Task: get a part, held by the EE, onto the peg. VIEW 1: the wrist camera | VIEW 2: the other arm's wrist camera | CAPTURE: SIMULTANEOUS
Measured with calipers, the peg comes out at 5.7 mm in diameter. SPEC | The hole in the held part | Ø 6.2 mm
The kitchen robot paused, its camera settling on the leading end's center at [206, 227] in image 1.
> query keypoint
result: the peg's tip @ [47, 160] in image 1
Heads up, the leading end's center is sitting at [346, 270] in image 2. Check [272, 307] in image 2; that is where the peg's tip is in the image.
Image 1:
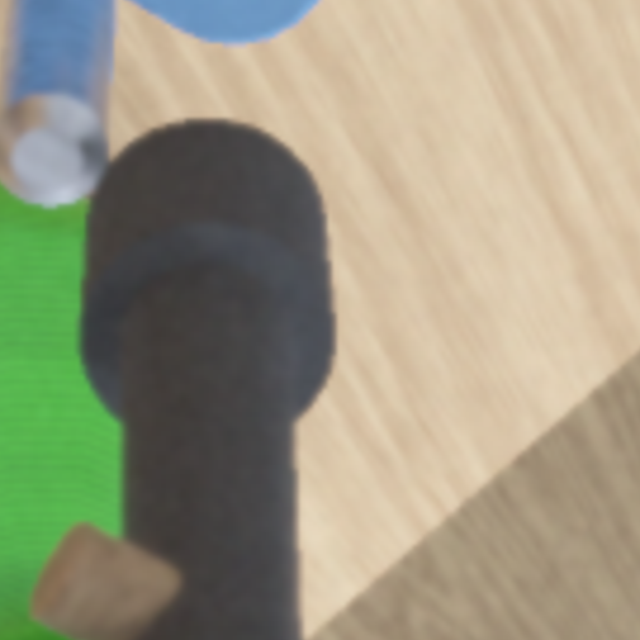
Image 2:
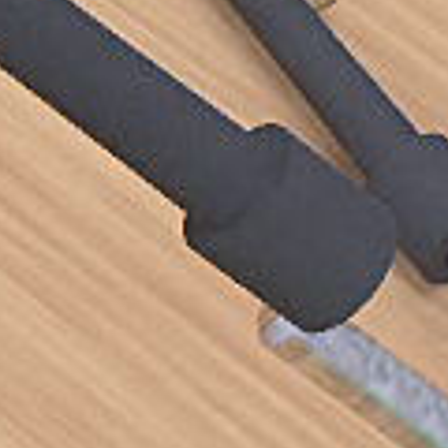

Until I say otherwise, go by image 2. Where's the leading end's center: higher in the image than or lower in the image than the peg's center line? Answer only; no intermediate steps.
Higher
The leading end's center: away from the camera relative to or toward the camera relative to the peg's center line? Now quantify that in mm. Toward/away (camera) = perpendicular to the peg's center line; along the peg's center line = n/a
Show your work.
Image 2: leading end at [346, 270], peg at [272, 307]
Image 1: leading end at [206, 227], peg at [47, 160]
Let g be the gap along the axis, d the offset away from image 2's camera, and s the offset downward in image 2
s ≈ -5.6 mm
In image 2 it looks -2.8 mm out along the axis: 0.87 g + 0.49 d + 0.01 s = -2.8
In image 1 it looks 2.4 mm out along the axis: 0.41 g - 0.81 d + 0.43 s = 2.4
Solving: g = 0.1 mm, d = -5.9 mm
Answer: 5.9 mm toward
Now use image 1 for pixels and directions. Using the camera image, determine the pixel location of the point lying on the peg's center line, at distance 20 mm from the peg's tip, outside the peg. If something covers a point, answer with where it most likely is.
[30, 356]
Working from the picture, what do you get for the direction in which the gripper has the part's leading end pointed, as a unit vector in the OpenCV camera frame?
[0.00, -0.51, 0.86]
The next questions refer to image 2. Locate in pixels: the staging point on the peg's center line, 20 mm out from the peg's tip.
[86, 169]
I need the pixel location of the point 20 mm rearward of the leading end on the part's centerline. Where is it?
[158, 128]
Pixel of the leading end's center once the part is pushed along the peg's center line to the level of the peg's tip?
[347, 271]
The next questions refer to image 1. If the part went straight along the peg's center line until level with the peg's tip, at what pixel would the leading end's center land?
[206, 225]
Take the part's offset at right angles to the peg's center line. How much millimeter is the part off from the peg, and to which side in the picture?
7.6 mm to the right
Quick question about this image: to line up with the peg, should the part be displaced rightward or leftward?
It should be displaced leftward.
